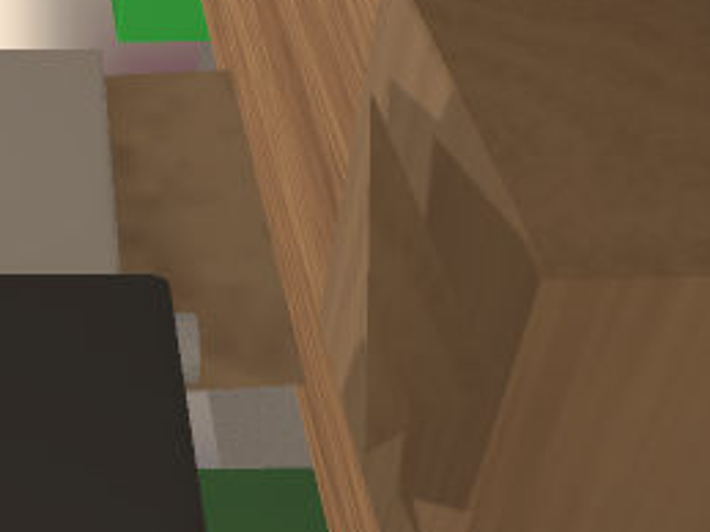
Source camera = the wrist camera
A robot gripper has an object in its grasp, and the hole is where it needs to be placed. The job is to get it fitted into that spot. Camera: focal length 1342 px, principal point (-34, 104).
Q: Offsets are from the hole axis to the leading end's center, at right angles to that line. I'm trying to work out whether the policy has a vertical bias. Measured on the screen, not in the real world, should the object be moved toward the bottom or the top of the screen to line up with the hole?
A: Bottom
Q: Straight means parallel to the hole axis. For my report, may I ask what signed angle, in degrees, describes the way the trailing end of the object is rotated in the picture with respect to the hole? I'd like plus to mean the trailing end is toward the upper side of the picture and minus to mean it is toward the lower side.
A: -2°
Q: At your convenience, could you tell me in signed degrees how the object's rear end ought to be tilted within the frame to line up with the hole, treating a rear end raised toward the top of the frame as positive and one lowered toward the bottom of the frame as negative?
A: +2°
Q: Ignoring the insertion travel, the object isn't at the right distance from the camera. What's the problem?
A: It's too far from the camera.
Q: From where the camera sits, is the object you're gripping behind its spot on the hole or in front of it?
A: Behind
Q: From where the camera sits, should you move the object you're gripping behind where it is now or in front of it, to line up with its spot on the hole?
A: In front
